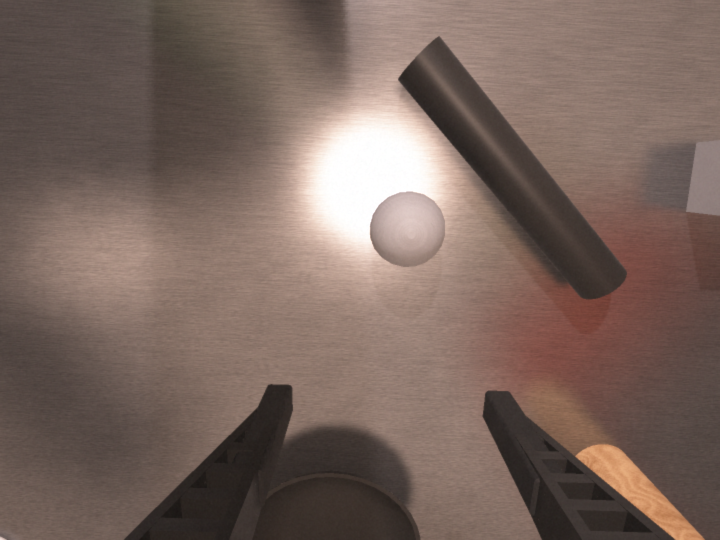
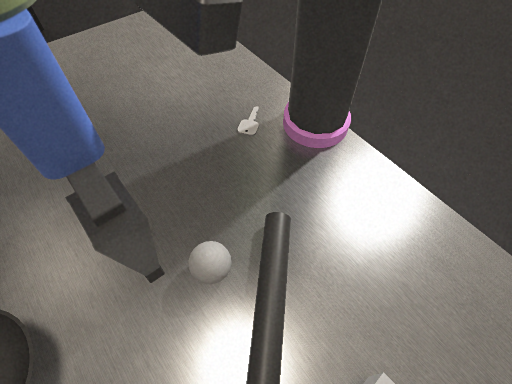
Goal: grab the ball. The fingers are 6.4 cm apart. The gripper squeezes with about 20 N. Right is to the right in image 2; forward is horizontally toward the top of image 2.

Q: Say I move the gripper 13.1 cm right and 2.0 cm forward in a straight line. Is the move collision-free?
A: Yes
